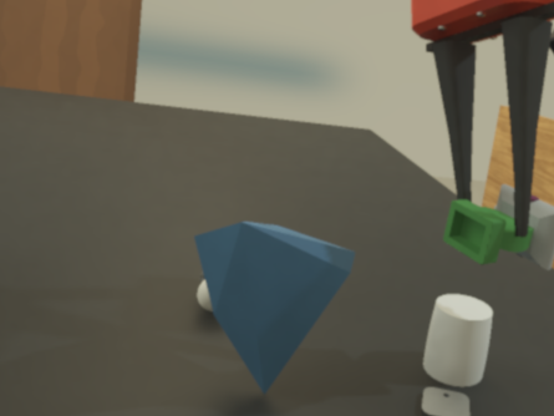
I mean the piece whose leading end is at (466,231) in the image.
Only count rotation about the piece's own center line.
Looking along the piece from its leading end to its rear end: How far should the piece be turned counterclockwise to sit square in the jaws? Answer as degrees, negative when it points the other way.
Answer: 20
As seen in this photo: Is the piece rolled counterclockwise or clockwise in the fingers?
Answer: Clockwise
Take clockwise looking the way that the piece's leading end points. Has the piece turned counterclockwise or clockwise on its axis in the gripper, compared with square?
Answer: Counterclockwise
